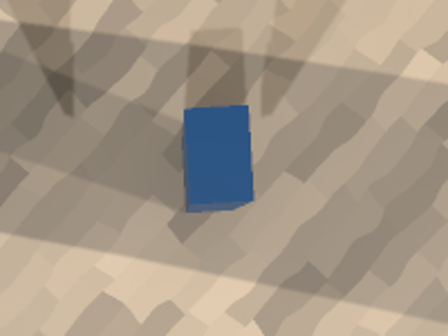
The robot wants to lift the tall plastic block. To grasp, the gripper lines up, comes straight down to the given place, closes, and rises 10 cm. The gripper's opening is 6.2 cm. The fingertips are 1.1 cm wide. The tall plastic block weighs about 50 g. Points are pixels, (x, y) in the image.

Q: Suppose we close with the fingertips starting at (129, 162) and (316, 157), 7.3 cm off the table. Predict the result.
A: It's held firmly, and lifts cleanly.
